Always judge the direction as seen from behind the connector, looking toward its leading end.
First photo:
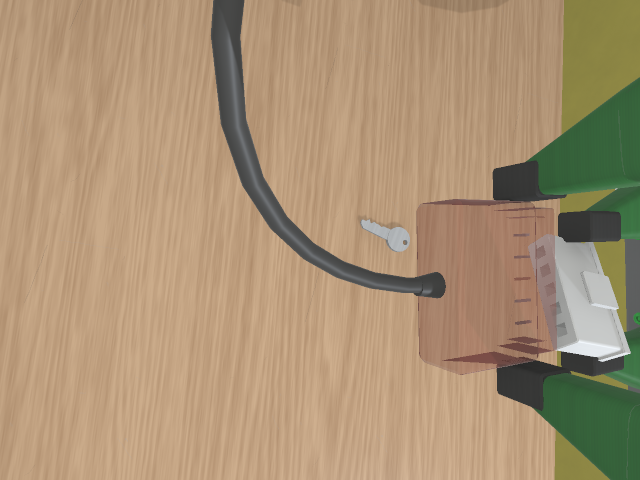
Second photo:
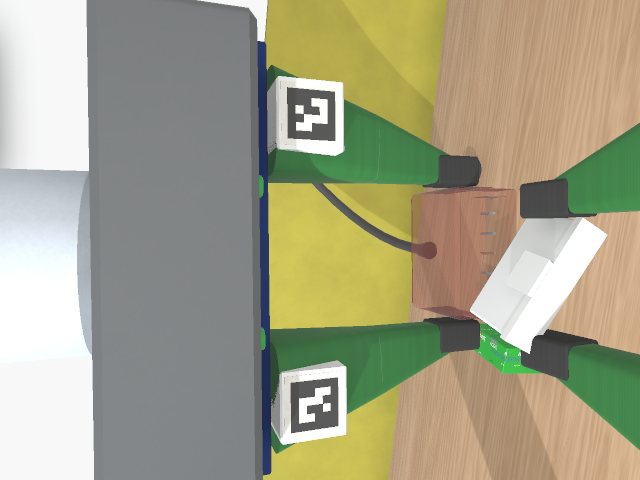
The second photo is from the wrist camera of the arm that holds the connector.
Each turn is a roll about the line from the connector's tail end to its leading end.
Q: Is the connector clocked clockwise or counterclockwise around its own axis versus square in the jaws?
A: Clockwise
